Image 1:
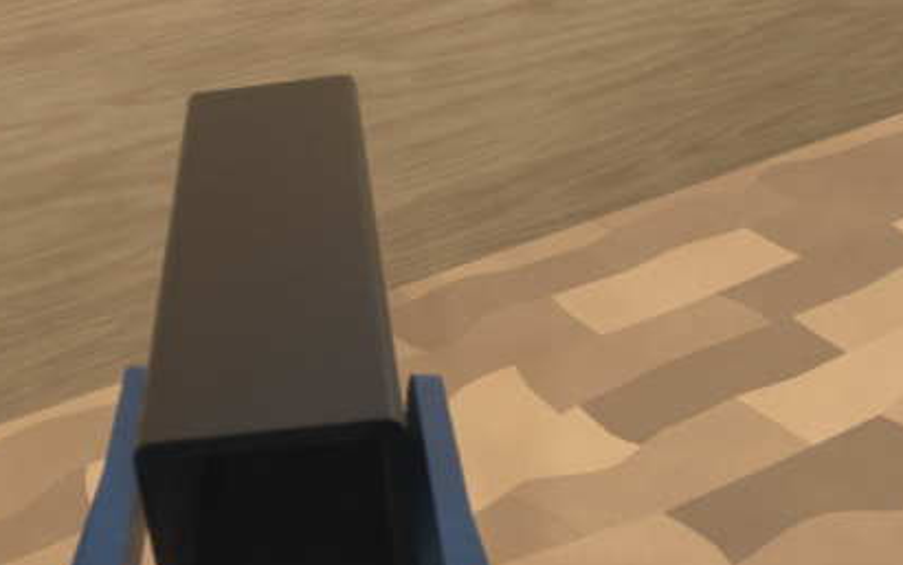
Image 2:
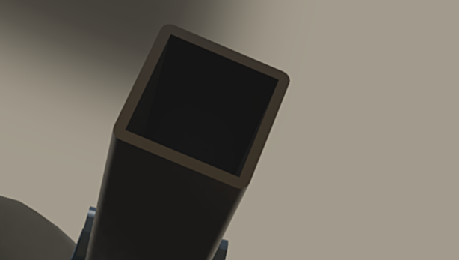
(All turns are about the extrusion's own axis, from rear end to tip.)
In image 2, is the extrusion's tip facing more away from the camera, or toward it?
Toward
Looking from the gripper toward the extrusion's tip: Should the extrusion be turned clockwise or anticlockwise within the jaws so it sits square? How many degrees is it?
Clockwise, 9°
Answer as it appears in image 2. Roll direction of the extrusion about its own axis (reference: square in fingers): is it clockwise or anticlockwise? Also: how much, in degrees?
Clockwise, 9°
